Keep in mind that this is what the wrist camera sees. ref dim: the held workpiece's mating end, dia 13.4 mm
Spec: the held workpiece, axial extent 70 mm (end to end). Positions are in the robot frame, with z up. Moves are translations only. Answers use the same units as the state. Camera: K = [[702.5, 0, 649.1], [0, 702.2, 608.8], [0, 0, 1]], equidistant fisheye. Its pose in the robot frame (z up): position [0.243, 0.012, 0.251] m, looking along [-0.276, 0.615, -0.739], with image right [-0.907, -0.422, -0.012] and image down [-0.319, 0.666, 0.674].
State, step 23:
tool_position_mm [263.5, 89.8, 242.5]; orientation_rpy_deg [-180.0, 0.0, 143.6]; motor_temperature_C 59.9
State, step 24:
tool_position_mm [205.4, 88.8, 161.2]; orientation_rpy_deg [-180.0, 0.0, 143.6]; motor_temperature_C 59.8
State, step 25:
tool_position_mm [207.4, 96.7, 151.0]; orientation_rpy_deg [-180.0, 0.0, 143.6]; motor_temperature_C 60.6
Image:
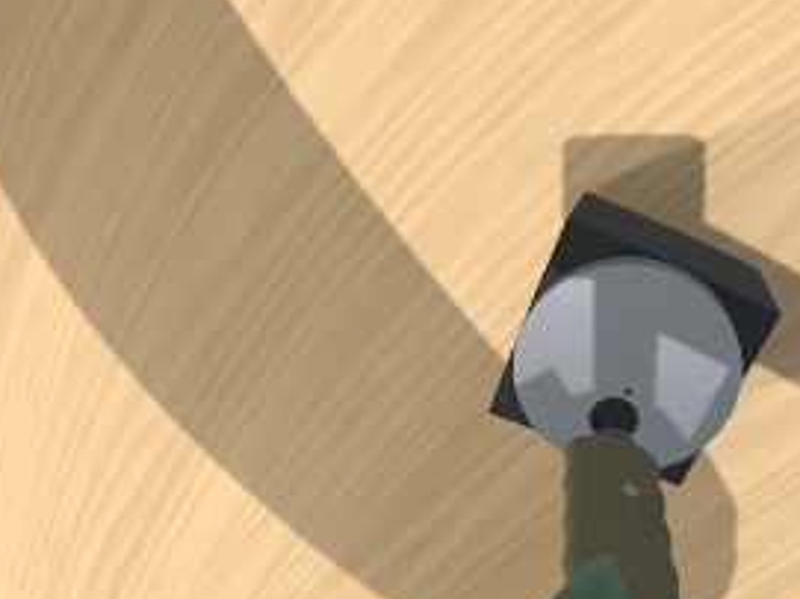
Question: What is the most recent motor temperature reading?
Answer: 60.6 C

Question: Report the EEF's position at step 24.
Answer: [205.4, 88.8, 161.2]

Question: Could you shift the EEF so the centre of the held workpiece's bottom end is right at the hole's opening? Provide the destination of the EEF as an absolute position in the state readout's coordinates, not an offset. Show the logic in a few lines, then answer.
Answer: Now at [207.4, 96.7, 151.0]
Move by [-1.5, 5.2, -27.7]
x: 207.4 - 1.5 = 205.9
y: 96.7 + 5.2 = 101.9
z: 151.0 - 27.7 = 123.3
Answer: [205.9, 101.9, 123.3]

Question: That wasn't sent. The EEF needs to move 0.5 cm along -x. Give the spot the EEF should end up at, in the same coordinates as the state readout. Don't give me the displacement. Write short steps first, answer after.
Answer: Now at [207.4, 96.7, 151.0]
Move by [-5.0, 0.0, 0.0]
x: 207.4 - 5.0 = 202.4
y: 96.7 + 0.0 = 96.7
z: 151.0 + 0.0 = 151.0
Answer: [202.4, 96.7, 151.0]
